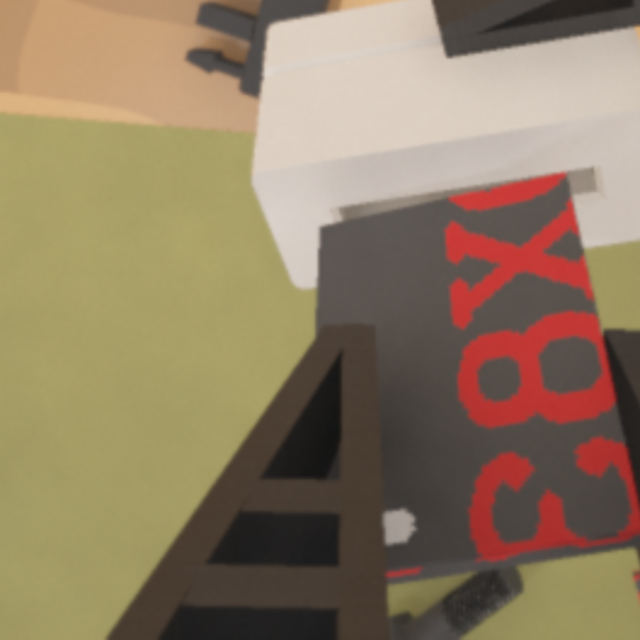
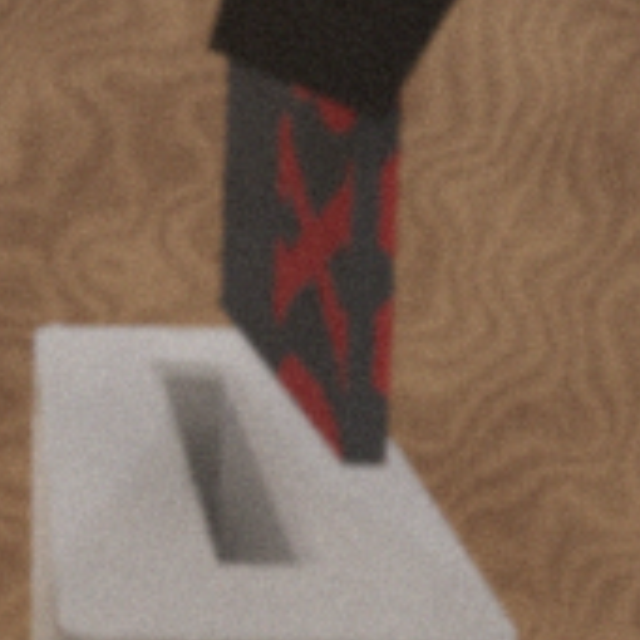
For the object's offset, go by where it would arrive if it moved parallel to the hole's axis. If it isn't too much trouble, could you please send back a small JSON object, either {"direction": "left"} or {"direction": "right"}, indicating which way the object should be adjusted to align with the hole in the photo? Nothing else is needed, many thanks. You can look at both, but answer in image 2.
{"direction": "left"}
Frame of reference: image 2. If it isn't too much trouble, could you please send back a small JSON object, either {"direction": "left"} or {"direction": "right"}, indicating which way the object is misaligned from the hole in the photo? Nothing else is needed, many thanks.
{"direction": "right"}
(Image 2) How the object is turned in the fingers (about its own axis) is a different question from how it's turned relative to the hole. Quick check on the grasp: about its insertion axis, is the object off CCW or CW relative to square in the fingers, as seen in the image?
CCW
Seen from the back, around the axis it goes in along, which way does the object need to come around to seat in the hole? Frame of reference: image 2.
Clockwise
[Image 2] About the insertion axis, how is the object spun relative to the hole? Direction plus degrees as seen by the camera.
CCW 5°
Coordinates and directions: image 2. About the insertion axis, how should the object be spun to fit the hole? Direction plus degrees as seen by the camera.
CW 5°
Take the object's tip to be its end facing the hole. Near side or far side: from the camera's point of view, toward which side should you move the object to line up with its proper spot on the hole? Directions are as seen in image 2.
Near side
